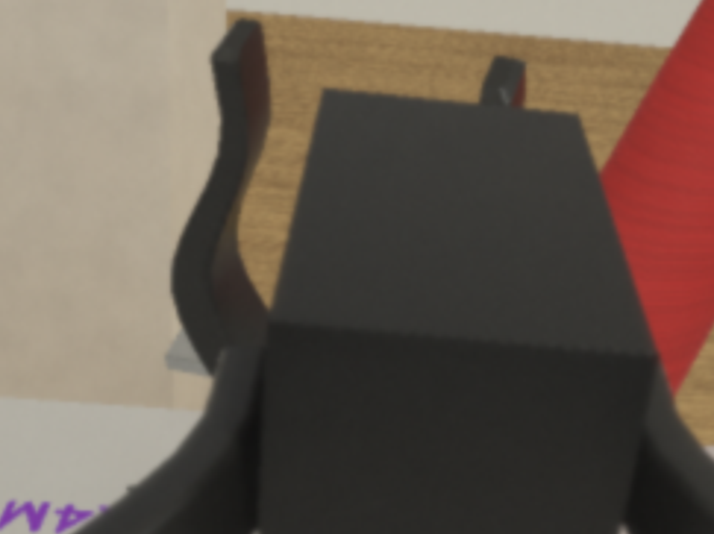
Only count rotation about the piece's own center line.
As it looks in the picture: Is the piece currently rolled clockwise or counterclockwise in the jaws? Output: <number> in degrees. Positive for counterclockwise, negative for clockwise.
-6

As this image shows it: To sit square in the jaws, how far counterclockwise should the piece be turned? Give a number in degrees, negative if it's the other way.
6

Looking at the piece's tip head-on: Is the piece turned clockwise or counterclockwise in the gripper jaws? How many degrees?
counterclockwise, 6°
